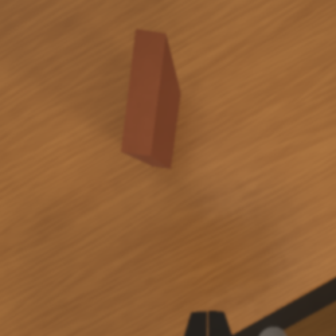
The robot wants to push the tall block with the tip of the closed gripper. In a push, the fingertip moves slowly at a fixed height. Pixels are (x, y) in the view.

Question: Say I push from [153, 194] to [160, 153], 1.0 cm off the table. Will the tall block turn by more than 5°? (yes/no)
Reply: no
